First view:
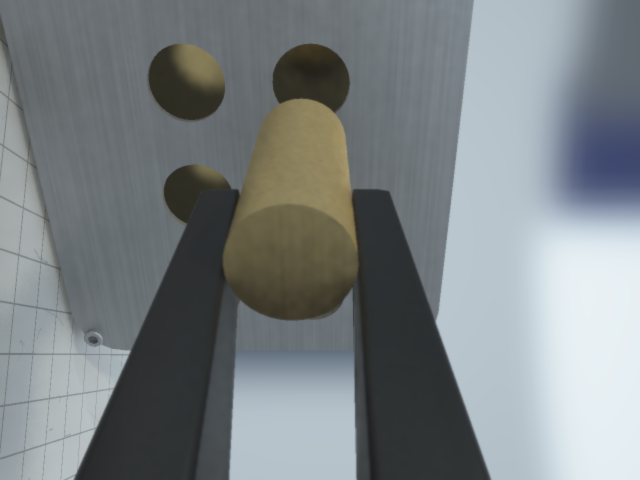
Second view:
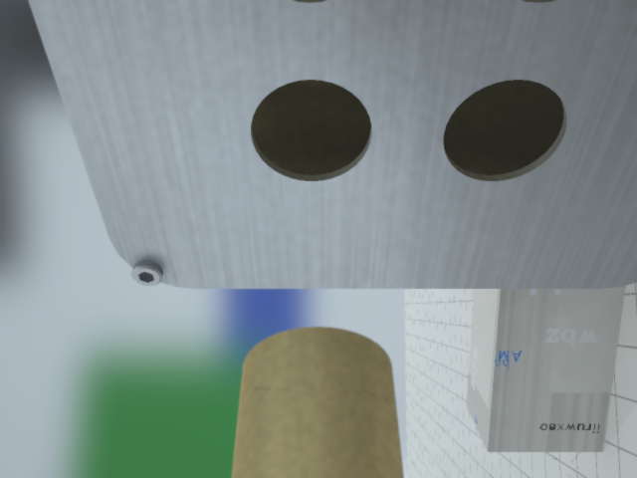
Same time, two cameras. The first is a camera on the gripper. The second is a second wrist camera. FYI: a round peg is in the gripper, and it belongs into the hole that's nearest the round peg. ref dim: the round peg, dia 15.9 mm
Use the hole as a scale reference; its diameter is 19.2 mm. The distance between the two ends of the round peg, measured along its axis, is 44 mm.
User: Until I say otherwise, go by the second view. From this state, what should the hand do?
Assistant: It's lined up and straight, so guide it straight in.
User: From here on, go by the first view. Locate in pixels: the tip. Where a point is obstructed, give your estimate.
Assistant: (301, 142)
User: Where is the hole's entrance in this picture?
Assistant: (310, 84)
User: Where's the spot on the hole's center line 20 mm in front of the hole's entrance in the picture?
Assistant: (309, 106)
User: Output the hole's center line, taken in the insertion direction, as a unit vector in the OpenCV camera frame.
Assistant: [0.00, -0.47, 0.88]
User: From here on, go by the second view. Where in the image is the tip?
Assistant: (317, 372)
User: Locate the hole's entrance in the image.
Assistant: (311, 134)
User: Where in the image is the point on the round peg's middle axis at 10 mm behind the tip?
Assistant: (317, 462)
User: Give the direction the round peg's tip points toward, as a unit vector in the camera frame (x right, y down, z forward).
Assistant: [0.00, -0.70, 0.72]
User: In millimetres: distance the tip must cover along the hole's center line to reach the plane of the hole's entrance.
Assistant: 44.0 mm
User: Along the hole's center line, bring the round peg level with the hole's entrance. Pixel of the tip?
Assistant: (317, 135)
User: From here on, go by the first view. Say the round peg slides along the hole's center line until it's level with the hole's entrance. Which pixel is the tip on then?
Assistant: (306, 82)
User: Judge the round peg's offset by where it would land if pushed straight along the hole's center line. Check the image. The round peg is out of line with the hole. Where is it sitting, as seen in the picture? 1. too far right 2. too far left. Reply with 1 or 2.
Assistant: 2
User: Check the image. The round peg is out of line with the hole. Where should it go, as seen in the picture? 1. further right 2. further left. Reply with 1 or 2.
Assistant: 1
